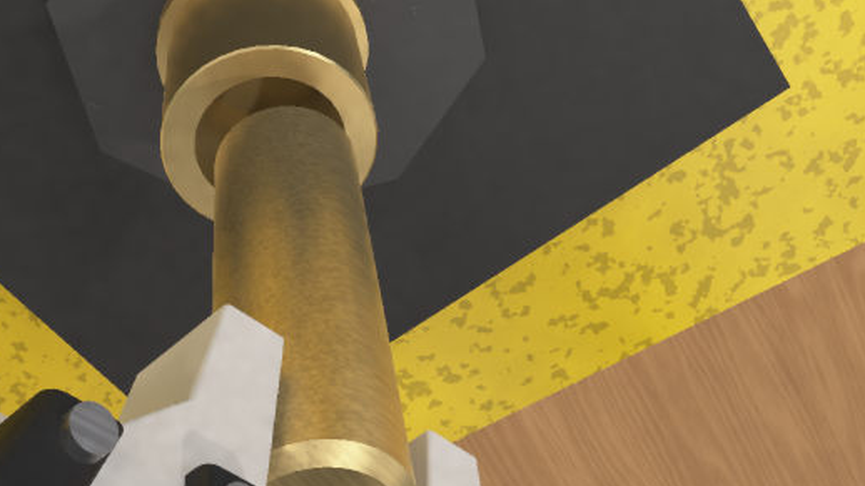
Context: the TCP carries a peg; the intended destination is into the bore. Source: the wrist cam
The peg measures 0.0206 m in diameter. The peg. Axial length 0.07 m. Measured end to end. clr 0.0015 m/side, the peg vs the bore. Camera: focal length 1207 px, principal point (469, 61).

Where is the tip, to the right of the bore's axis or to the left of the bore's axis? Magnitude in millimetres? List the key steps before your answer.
Tip at (285, 161), bore at (271, 143)
Gap along the axis ≈ 11.4 mm
Pushed straight in, it lands at (281, 124)
Its miss has a component of 12.5 px to the right
Scale that way ≈ 6.43 px/mm
Offset = 12.5 / 6.43 = 1.9 mm
Final answer: right, 1.9 mm
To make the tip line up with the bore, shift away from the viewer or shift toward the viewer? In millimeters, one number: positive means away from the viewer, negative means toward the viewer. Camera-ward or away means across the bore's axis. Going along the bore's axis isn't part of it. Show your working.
Tip at (285, 161), bore at (271, 143)
Gap along the axis ≈ 11.4 mm
Pushed straight in, it lands at (281, 124)
Its miss has a component of 18.4 px toward the viewer
Scale that way ≈ 5.54 px/mm
Offset = 18.4 / 5.54 = 3.3 mm
Final answer: 3.3
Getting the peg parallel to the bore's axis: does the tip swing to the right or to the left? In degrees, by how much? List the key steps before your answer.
Tip at (285, 161)
50 mm back along its center line: (305, 390)
If it were straight, that would be at (307, 387)
The difference has a component of 2.6 px to the left
At about 9.02 px/mm, that's 2.6 / 9.02 = 0.3 mm
Its back end leans asin(0.3 / 50) = 0° that way
Final answer: 0°
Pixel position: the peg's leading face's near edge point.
(281, 111)
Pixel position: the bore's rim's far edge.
(276, 206)
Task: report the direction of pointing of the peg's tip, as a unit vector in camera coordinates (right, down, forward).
[-0.18, -0.44, 0.88]
